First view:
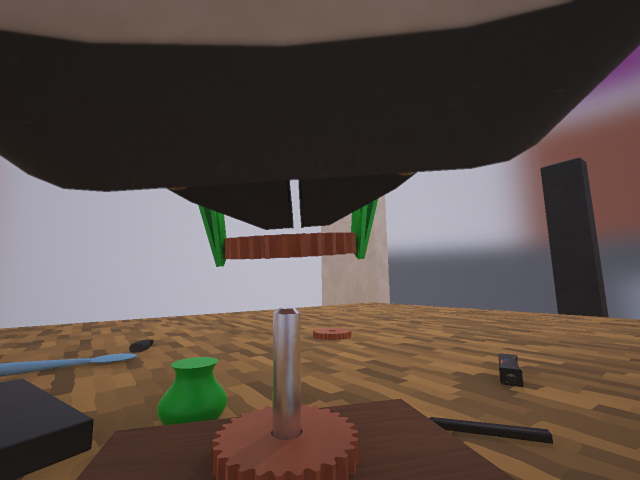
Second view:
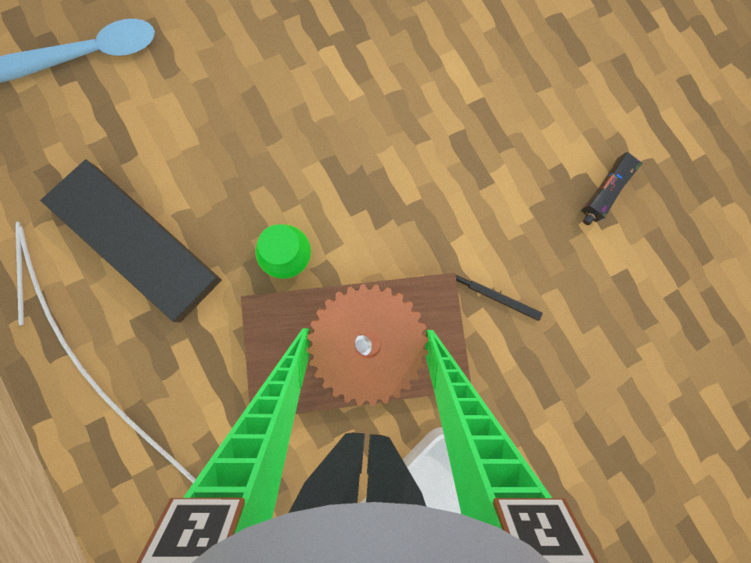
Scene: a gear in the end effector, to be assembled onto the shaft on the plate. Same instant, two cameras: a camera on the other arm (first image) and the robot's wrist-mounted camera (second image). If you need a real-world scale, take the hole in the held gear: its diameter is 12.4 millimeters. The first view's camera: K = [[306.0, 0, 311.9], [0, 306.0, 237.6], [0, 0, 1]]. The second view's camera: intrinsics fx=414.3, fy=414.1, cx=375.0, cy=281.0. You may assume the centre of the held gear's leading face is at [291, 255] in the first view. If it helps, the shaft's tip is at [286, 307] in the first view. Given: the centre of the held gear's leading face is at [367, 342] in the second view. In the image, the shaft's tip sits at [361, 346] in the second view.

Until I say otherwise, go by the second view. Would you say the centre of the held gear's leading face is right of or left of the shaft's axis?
Right
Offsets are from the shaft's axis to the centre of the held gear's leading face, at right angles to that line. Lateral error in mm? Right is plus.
2.1 mm
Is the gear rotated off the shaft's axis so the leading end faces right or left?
Right
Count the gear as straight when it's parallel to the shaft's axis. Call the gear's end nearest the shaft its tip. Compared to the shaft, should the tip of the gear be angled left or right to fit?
Left.
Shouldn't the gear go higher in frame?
No
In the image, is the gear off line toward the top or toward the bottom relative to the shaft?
Toward the top
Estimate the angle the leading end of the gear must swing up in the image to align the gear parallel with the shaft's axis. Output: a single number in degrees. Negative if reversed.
-7
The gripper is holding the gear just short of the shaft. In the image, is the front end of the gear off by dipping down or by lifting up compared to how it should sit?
up
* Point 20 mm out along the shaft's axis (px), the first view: [286, 260]
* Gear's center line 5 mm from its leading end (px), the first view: [290, 243]
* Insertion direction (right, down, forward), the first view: [0.01, 0.99, -0.14]
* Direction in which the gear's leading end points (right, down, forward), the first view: [0.05, 1.00, -0.02]
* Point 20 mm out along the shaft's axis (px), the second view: [363, 347]
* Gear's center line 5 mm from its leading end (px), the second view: [367, 344]
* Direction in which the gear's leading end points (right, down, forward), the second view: [-0.03, 0.01, 1.00]
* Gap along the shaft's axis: 22.4 mm
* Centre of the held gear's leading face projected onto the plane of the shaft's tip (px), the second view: [365, 341]
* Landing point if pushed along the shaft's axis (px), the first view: [291, 307]
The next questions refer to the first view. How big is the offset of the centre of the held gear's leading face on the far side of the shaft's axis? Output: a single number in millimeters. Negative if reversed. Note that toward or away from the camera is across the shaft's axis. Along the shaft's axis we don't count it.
2.3
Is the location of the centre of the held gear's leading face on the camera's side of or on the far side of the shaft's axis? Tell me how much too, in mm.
Far side, 2.3 mm
